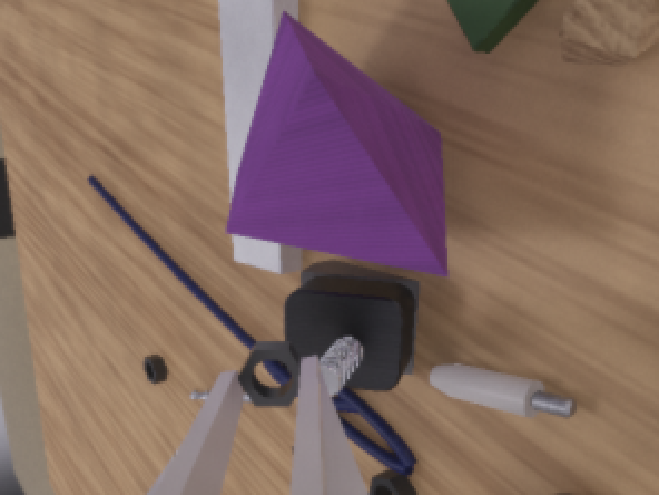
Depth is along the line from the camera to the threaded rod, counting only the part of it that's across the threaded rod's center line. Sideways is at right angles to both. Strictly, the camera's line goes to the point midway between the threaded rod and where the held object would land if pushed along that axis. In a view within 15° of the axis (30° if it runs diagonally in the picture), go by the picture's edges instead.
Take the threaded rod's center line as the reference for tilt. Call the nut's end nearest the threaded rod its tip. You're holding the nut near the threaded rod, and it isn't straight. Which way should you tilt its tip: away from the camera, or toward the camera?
toward
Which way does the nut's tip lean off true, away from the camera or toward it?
Away
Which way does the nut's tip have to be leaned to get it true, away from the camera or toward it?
Toward
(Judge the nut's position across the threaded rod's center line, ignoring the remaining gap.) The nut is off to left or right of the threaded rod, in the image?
Left
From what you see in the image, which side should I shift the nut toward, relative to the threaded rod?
The right
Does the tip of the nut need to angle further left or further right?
Further right
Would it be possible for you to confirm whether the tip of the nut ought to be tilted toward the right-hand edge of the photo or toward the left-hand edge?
It ought to be tilted toward the right-hand edge.
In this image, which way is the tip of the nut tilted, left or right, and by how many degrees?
Left, 12.4 degrees
